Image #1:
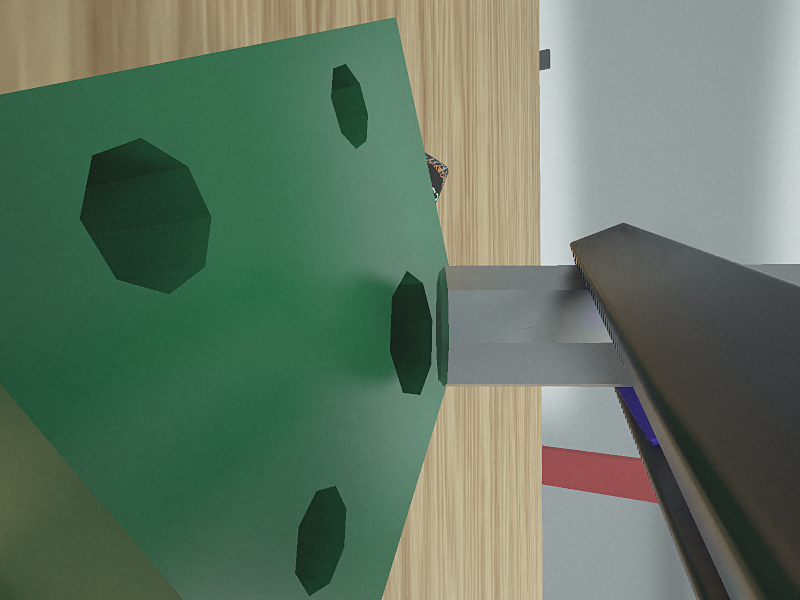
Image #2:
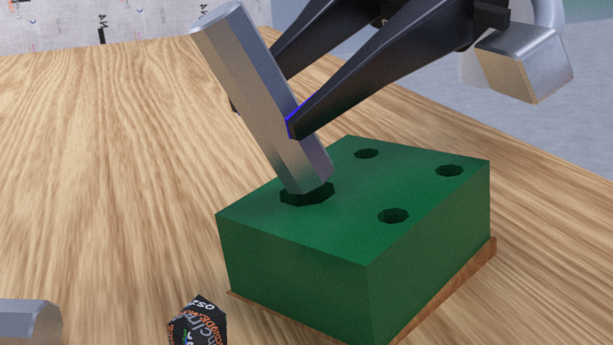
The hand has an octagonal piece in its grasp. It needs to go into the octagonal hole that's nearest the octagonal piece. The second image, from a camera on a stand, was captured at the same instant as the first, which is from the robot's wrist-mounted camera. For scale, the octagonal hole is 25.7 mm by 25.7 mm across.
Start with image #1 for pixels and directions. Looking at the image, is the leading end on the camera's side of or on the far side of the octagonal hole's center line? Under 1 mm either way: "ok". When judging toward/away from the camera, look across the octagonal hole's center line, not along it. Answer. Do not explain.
camera's side
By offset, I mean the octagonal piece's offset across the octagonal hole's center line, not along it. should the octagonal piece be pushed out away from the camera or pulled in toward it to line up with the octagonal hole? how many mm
pushed out away from the camera, 2.9 mm
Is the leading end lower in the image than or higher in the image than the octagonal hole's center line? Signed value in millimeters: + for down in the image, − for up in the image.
-1.2
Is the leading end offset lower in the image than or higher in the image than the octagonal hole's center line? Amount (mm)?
higher, 1.2 mm
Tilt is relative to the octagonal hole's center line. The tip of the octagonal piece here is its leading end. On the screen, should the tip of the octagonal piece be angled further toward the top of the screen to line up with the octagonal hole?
No
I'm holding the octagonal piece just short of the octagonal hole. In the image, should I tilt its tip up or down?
Down
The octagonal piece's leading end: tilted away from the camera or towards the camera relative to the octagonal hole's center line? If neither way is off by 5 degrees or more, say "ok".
towards
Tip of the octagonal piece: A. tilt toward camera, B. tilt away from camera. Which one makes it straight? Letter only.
B
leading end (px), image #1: (438, 327)
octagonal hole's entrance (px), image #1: (413, 333)
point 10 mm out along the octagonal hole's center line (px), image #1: (458, 332)
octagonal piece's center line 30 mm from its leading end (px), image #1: (584, 327)
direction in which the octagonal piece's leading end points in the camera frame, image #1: [-1.00, 0.00, 0.03]
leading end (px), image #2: (311, 179)
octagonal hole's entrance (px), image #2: (307, 192)
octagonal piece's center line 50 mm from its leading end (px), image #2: (257, 88)
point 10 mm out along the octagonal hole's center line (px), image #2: (304, 173)
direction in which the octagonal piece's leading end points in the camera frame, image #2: [0.46, 0.78, 0.43]
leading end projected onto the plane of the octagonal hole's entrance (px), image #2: (313, 192)
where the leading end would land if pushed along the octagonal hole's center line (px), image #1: (408, 328)
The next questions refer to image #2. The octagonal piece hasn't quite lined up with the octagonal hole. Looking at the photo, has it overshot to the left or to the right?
It has overshot to the right.
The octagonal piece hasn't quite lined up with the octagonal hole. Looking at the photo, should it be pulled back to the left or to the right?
It should be pulled back to the left.
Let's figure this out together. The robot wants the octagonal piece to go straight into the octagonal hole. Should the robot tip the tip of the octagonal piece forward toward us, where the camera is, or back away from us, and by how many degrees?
Forward toward us, 2 degrees.
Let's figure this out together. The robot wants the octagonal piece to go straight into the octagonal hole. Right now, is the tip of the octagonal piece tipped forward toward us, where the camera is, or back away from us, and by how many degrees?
Back away from us, 2 degrees.
